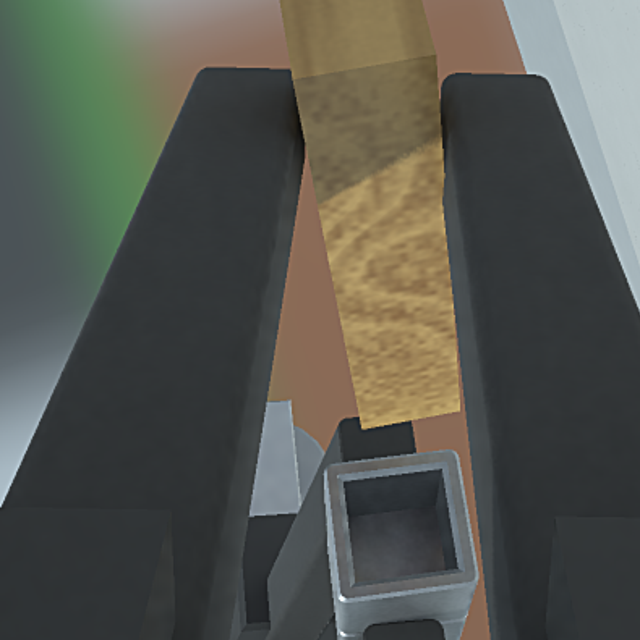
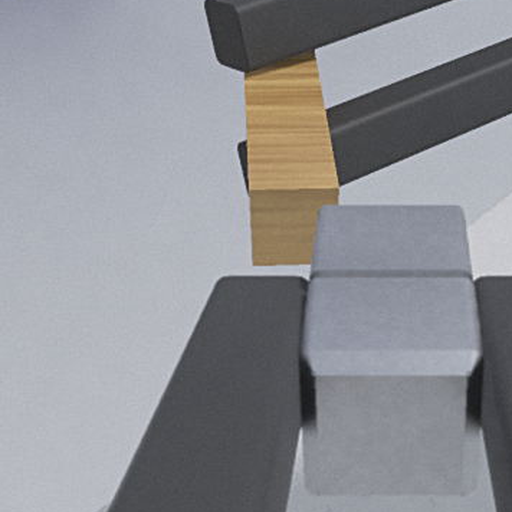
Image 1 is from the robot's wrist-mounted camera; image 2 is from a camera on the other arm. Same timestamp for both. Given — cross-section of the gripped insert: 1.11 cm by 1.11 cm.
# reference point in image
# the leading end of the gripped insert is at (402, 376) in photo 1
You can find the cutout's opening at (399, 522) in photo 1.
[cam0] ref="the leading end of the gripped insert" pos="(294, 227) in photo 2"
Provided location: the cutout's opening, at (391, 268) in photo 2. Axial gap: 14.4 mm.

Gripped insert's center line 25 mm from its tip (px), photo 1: (385, 252)
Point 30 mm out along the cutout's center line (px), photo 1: (409, 431)
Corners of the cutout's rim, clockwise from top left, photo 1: (343, 479), (442, 466), (458, 567), (355, 581)
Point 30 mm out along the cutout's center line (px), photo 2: (391, 168)
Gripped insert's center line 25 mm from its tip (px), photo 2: (285, 141)
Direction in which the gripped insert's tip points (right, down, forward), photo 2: [0.12, 0.58, -0.80]
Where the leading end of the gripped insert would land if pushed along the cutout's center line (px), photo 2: (286, 281)
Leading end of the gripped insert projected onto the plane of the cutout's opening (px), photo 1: (398, 423)
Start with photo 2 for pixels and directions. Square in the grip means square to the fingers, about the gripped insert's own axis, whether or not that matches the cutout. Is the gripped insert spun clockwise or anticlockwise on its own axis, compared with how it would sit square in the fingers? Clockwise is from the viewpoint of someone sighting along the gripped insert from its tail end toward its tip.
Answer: Anticlockwise
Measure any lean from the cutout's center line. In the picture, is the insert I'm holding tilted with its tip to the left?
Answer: No
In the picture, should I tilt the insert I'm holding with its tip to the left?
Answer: Yes
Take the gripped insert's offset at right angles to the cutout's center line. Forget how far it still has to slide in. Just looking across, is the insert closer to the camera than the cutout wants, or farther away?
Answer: farther away
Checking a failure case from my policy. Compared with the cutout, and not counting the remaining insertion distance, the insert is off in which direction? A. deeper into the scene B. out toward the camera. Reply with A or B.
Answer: A
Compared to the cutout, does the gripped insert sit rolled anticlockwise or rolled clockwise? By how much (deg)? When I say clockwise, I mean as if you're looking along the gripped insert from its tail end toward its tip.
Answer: Anticlockwise, 2°
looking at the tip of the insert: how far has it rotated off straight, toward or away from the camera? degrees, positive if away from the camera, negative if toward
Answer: +4°
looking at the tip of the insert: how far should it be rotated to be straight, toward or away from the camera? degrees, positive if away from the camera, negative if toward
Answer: -4°
